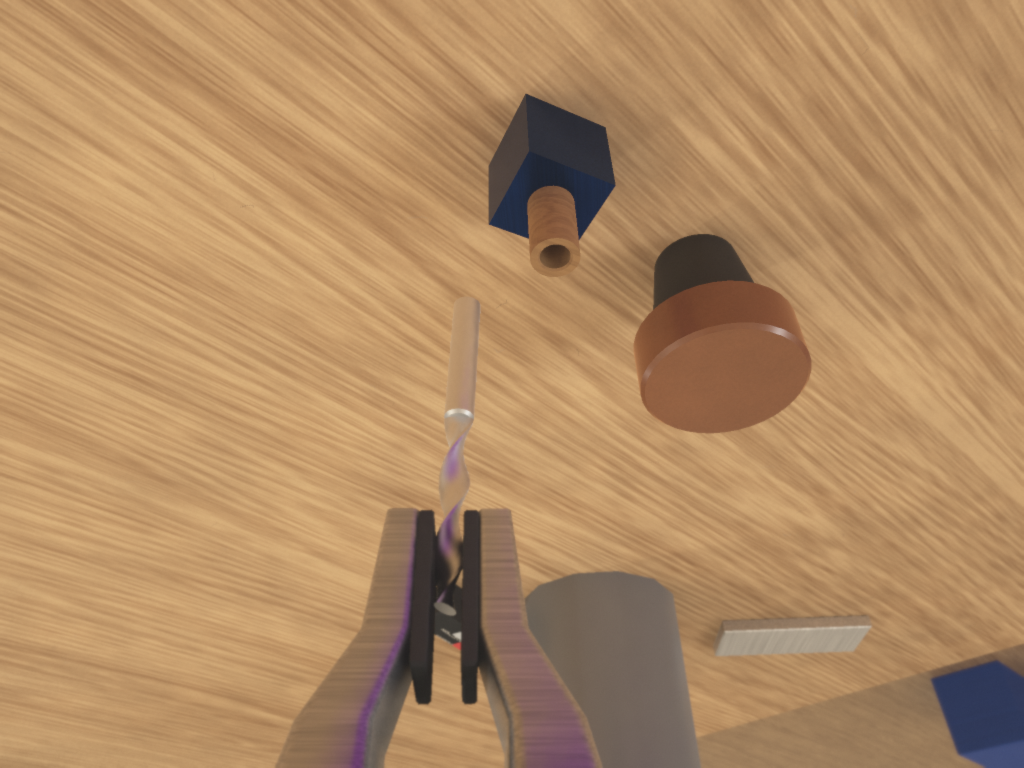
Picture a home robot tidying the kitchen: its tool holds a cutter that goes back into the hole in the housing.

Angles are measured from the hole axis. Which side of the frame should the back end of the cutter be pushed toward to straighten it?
Right
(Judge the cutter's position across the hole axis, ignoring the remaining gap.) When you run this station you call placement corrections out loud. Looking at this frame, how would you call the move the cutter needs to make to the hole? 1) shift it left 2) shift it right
2
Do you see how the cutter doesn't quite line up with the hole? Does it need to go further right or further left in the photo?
It needs to go further right.
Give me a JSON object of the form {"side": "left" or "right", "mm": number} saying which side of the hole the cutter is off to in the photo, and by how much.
{"side": "left", "mm": 17}
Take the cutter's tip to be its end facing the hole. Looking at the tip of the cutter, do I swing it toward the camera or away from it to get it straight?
Away
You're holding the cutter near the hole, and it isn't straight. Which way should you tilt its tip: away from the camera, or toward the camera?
away
